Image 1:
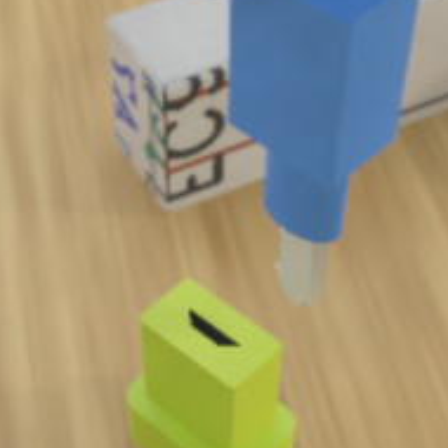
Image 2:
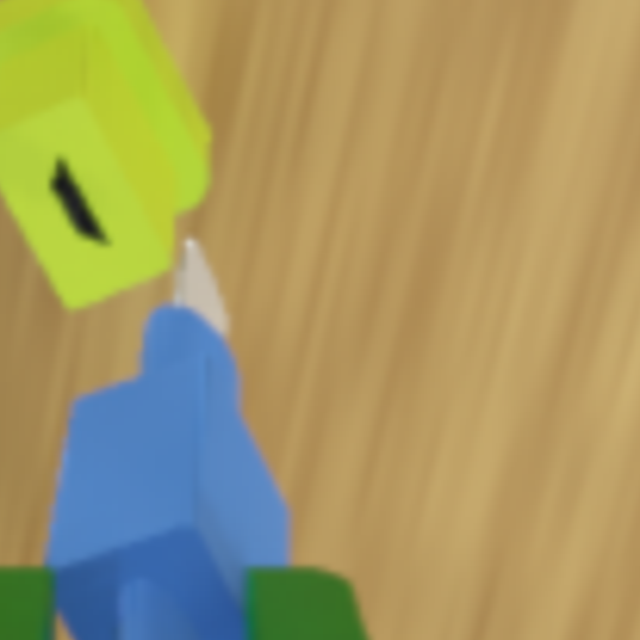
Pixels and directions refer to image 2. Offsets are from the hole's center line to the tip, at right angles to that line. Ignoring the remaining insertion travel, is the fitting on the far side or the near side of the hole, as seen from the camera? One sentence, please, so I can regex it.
It is on the far side.

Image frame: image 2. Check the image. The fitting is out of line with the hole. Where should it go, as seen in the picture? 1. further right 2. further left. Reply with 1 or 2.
2

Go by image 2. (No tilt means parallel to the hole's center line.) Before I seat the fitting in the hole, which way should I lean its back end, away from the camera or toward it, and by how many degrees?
Toward the camera, by 2.4 degrees.
